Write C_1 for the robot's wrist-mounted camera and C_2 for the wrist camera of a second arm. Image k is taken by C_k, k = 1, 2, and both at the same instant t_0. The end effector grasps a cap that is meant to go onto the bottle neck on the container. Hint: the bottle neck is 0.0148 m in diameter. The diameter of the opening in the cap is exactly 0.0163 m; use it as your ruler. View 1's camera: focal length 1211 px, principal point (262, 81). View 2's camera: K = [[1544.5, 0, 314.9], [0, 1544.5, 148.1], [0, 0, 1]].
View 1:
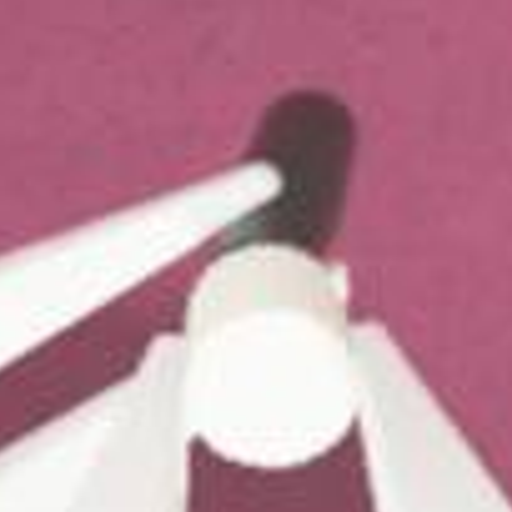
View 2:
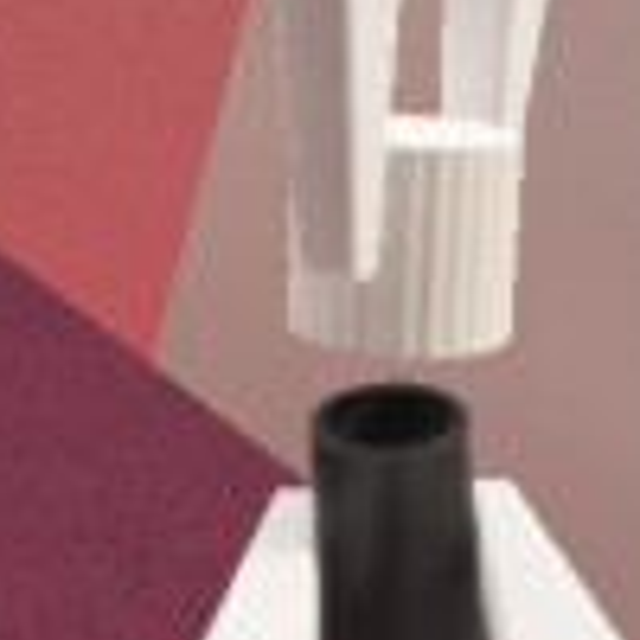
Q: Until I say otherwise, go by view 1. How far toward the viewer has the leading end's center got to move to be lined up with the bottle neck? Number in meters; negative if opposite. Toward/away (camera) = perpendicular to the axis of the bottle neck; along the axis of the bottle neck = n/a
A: -0.001

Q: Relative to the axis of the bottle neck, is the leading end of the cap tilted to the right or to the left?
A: Left

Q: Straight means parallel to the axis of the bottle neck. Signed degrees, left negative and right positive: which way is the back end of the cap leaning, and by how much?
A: +10°

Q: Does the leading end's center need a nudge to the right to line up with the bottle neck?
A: No
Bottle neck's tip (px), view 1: (258, 288)
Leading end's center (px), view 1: (266, 315)
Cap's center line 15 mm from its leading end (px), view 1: (271, 376)
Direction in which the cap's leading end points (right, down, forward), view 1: [-0.03, -0.29, 0.96]
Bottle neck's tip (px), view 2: (389, 415)
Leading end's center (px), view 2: (398, 327)
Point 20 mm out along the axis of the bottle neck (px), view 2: (378, 208)
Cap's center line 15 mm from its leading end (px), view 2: (407, 164)
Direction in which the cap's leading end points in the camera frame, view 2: [-0.04, 0.99, 0.15]
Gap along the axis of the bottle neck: 0.008 m
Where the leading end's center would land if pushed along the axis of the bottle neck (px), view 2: (402, 405)
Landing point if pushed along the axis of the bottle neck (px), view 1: (274, 288)
